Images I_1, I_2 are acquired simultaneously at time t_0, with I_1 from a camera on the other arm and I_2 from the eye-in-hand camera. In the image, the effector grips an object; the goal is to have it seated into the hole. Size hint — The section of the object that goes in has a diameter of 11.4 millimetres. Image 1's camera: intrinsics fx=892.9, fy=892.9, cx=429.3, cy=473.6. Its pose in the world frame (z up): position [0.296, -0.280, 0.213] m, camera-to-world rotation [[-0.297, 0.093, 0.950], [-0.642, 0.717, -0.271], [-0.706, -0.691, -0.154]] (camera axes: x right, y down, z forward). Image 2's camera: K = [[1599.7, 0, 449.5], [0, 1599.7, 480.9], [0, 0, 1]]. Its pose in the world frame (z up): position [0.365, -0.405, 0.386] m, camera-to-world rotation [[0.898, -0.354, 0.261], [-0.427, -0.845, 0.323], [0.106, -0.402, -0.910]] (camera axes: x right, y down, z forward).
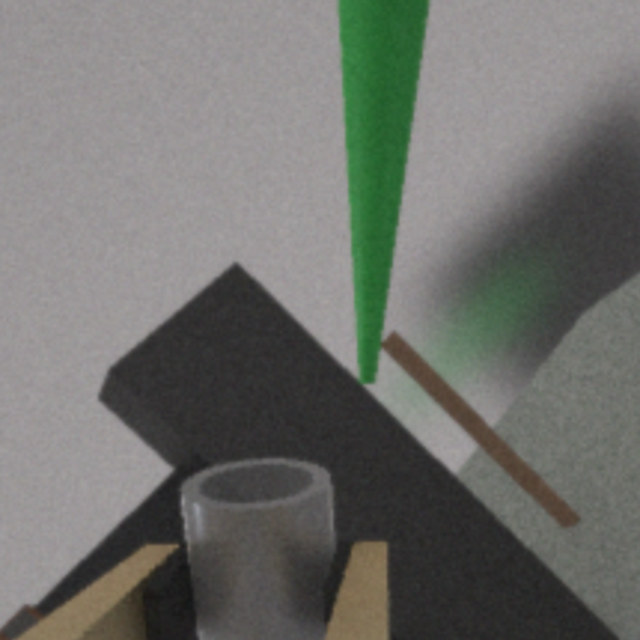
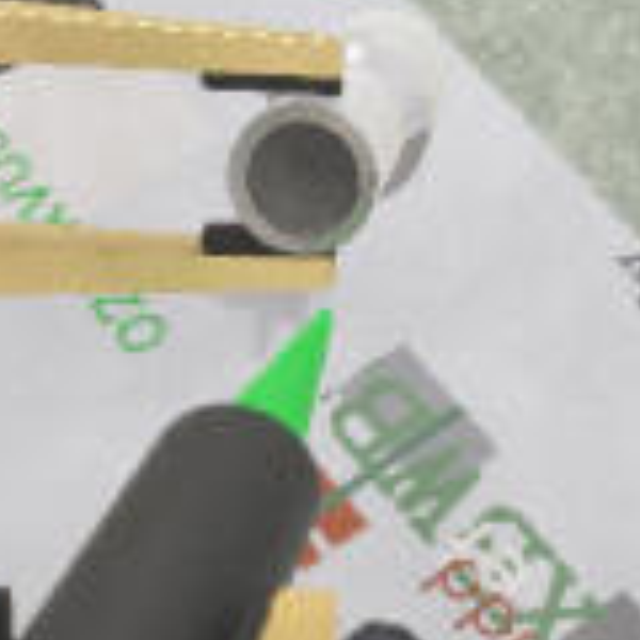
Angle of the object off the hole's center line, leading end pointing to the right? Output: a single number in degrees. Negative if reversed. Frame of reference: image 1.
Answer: -5
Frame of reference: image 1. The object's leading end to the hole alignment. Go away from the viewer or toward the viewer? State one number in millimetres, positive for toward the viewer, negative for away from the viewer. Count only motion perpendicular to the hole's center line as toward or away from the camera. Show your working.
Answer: Leading end at x=367, y=381, hole at x=256, y=482
Gap along the axis ≈ 12.2 mm
Pushed straight in, it lands at x=371, y=467
Its miss has a component of 6.9 px away from the viewer
Scale that way ≈ 2.42 px/mm
Offset = 6.9 / 2.42 = 2.9 mm
So: +2.9
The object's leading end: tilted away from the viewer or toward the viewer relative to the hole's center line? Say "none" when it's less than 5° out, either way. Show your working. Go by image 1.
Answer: If it were straight, the object would be seen about 76° from end-on
It's seen about 73° from end-on
Its rear end leans 76 - 73 = 3° toward the viewer, so its leading end points away from the viewer
So: none
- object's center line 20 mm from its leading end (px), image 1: x=373, y=229
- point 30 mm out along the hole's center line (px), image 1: x=234, y=252
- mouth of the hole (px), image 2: x=302, y=179
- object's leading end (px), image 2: x=325, y=317
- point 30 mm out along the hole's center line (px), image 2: x=268, y=221
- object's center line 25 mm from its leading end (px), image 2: x=286, y=389
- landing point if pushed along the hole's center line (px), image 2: x=335, y=295
